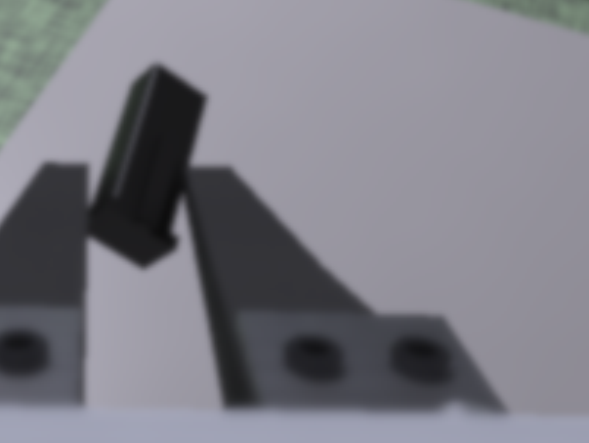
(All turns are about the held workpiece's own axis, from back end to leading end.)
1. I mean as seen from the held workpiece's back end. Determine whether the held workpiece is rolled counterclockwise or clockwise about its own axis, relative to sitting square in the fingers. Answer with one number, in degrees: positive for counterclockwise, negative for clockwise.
-32
